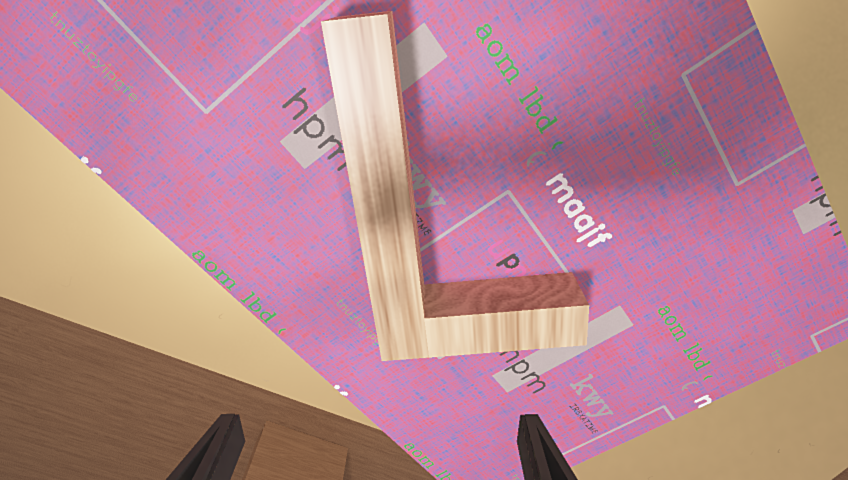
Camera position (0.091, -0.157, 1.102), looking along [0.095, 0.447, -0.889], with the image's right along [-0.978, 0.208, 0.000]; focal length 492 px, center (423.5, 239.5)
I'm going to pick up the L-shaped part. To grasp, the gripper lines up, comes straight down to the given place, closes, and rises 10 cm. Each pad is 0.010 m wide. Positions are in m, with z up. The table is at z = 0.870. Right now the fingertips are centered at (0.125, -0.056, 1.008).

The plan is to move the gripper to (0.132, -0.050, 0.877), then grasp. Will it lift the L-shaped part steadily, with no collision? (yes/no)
yes
